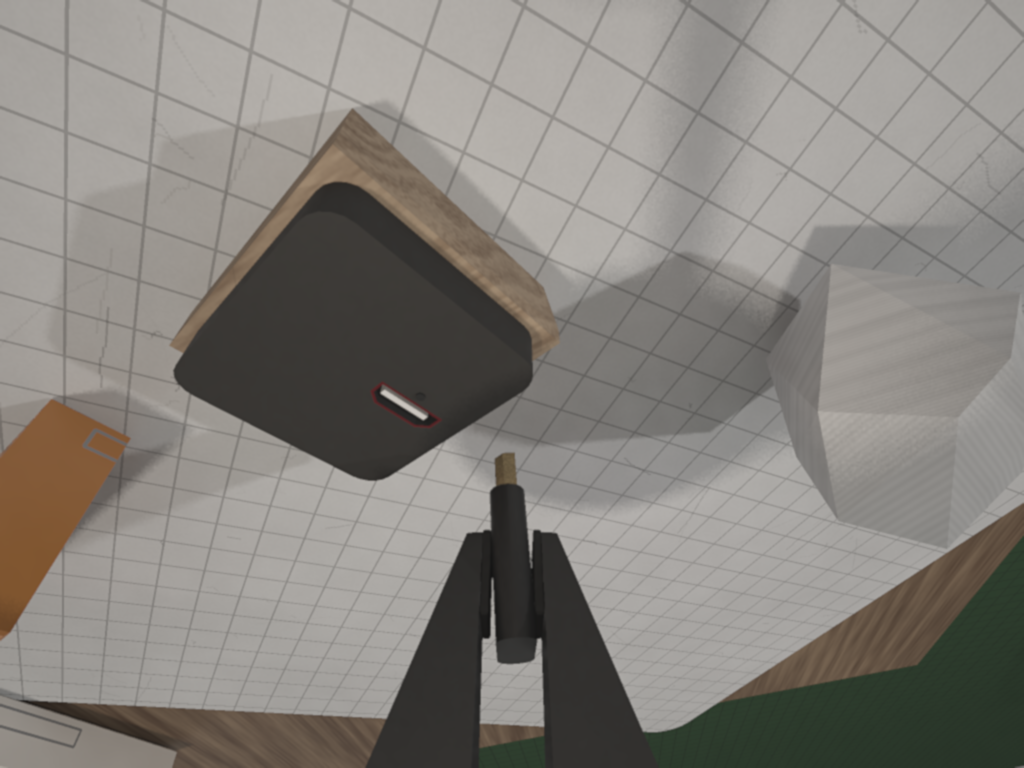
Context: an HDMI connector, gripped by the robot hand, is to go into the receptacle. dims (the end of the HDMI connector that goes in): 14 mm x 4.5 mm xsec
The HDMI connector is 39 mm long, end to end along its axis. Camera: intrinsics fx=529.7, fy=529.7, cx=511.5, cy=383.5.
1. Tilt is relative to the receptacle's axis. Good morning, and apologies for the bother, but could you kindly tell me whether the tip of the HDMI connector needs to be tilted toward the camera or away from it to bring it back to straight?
Away

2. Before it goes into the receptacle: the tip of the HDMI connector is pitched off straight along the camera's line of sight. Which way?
Toward the lens

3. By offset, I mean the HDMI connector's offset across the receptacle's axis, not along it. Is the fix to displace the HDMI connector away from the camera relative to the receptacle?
No

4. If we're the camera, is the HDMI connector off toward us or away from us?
away from us

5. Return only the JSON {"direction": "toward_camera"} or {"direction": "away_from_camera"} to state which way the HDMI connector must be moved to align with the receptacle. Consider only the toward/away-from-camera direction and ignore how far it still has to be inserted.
{"direction": "toward_camera"}

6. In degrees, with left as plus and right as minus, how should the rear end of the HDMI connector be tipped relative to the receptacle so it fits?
+4°

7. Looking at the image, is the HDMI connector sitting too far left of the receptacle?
No

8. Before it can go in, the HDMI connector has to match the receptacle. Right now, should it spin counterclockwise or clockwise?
counterclockwise
